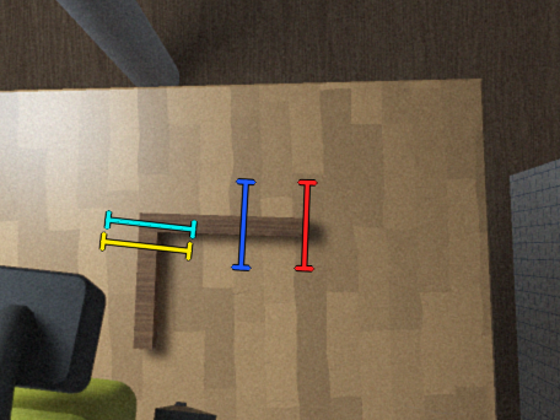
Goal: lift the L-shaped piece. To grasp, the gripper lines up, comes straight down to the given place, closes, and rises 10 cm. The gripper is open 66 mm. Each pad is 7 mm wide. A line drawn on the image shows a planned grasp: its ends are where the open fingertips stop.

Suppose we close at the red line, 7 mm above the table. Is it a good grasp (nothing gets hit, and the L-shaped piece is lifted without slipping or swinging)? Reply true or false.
true
